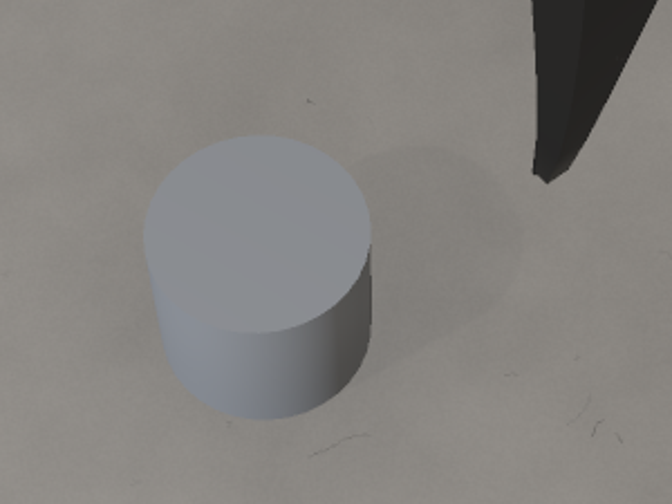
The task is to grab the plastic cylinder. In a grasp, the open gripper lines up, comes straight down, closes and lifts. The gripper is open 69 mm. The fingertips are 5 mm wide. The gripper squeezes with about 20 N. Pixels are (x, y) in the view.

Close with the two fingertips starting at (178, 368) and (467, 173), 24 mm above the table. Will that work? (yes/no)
yes
